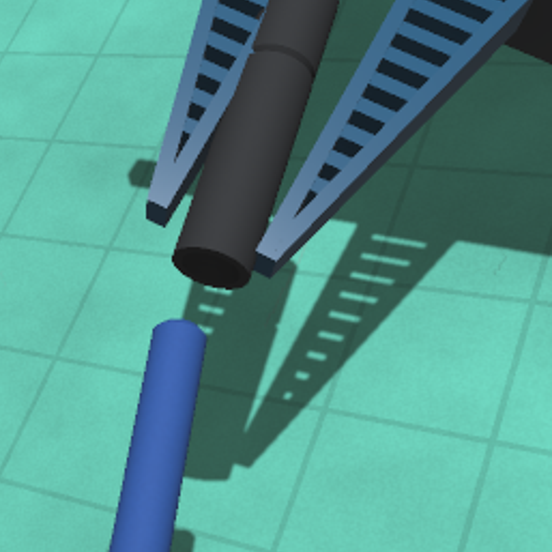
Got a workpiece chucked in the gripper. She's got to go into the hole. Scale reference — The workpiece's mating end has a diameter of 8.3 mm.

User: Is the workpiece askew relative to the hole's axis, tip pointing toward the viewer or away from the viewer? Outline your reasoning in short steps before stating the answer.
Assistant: If it were straight, the workpiece would be seen about 67° from end-on
It's seen about 61° from end-on
Its tail end leans 67 - 61 = 6° toward the viewer, so its tip points away from the viewer
Final answer: away

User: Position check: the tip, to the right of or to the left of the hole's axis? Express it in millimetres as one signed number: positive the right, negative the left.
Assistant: -1.4

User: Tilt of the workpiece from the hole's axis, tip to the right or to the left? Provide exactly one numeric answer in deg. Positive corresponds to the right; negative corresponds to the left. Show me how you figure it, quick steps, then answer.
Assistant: Tip at (181, 328)
30 mm back along its center line: (146, 514)
If it were straight, that would be at (118, 513)
The difference has a component of 27.1 px to the right
At about 7.11 px/mm, that's 27.1 / 7.11 = 3.8 mm
Its tail end leans asin(3.8 / 30) = 7° that way, so its tip points to the left
Final answer: -7

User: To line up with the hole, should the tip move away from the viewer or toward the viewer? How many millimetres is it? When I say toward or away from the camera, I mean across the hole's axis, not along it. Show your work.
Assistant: Tip at (181, 328), hole at (210, 268)
Gap along the axis ≈ 12.5 mm
Pushed straight in, it lands at (205, 257)
Its miss has a component of 9.3 px toward the viewer
Scale that way ≈ 2.88 px/mm
Offset = 9.3 / 2.88 = 3.2 mm
Final answer: 3.2 mm away

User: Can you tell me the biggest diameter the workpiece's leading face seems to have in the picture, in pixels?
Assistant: 38

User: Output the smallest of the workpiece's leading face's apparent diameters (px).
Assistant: 18

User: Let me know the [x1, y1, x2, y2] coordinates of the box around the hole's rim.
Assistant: [181, 252, 239, 284]

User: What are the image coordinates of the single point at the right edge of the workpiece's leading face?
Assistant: (199, 332)

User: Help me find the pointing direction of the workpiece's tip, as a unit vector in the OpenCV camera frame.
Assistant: [0.20, -0.90, 0.40]

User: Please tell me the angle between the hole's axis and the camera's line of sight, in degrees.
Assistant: 64
